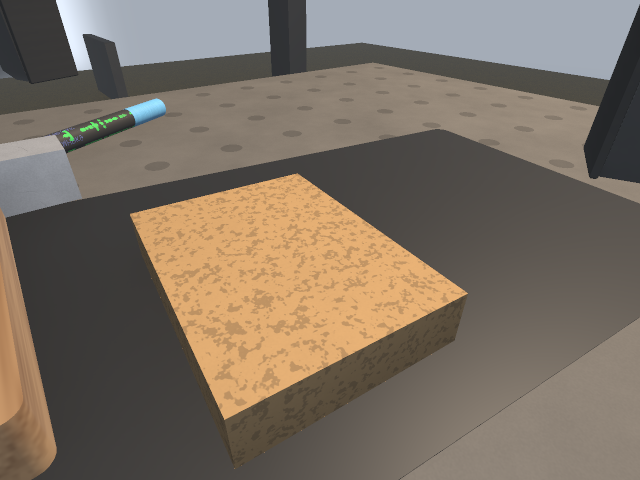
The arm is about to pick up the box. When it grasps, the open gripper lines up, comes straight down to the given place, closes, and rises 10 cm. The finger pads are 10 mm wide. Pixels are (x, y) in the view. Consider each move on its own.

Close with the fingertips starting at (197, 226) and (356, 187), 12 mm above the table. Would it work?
No.

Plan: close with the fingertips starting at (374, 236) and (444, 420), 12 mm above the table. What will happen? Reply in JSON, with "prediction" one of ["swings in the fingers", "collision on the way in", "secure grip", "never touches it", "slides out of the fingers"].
{"prediction": "slides out of the fingers"}
